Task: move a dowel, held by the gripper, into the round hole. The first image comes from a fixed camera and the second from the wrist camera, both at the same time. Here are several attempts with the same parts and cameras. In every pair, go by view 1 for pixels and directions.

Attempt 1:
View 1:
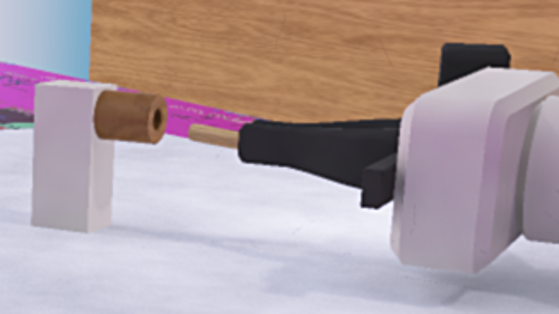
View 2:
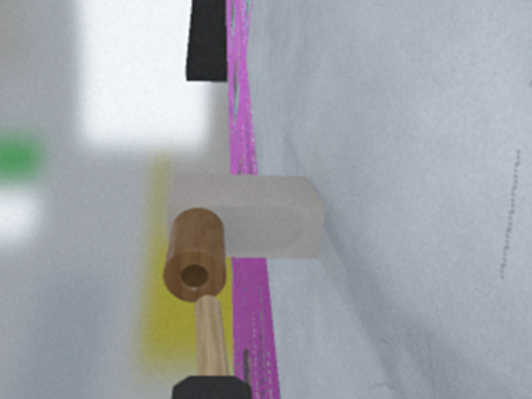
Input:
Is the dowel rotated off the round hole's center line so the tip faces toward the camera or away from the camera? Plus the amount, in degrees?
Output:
Away, 2°
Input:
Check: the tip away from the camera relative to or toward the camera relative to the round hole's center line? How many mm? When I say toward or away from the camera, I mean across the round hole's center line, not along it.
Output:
Away, 3.4 mm

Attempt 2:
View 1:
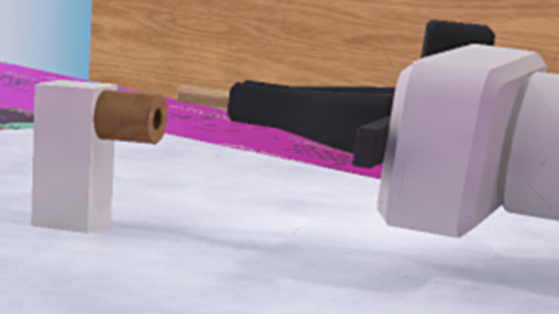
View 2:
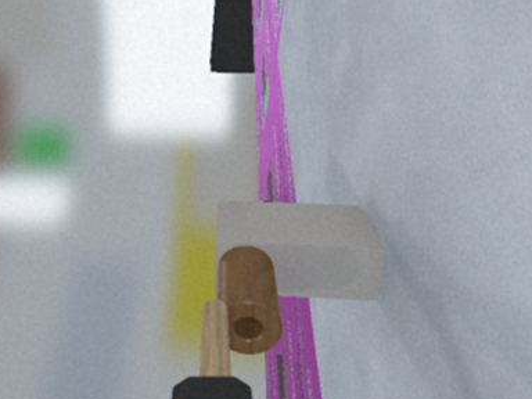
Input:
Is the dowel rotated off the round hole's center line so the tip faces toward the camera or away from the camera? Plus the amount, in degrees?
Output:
Toward, 2°
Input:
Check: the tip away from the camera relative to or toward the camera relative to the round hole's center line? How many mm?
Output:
Away, 9.0 mm

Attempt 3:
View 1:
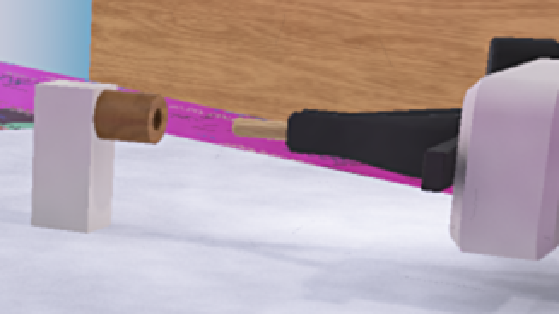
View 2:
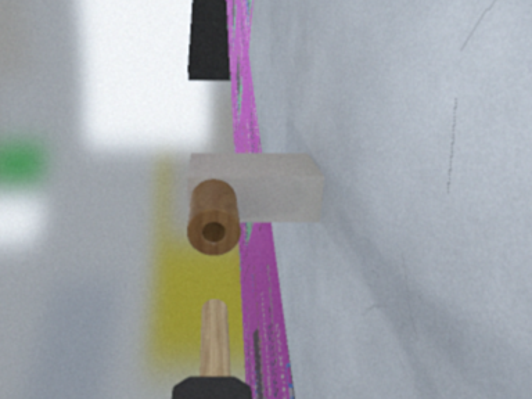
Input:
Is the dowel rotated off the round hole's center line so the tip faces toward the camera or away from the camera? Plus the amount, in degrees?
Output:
0°
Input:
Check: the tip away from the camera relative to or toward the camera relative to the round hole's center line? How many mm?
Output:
0.0 mm

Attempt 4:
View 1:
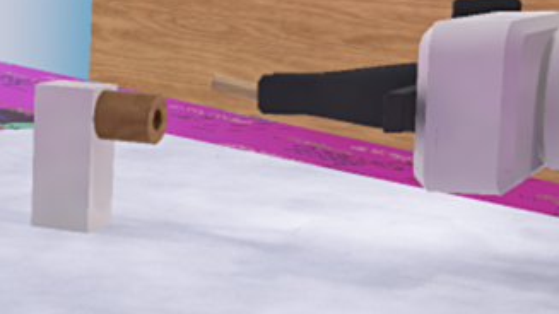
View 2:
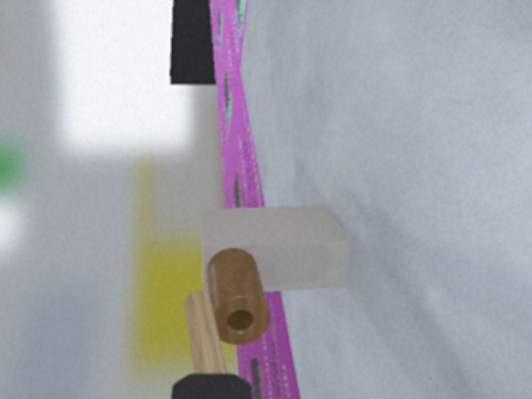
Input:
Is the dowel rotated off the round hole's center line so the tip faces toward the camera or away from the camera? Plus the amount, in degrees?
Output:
Away, 5°
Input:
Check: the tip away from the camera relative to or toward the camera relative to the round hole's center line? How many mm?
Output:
Away, 18.6 mm

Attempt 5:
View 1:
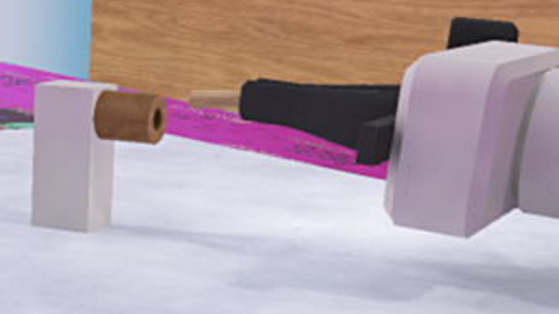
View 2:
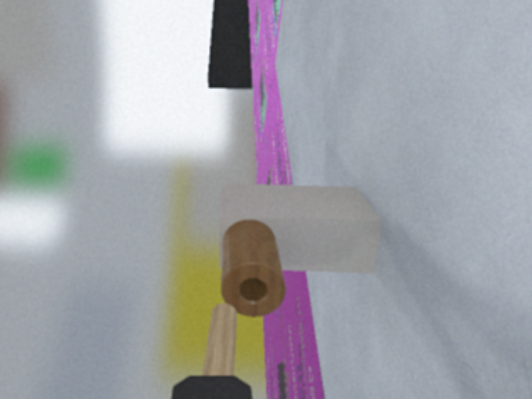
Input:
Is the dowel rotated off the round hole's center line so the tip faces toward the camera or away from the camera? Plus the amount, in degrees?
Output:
Toward, 1°
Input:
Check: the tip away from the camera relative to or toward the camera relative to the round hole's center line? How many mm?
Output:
Away, 2.1 mm
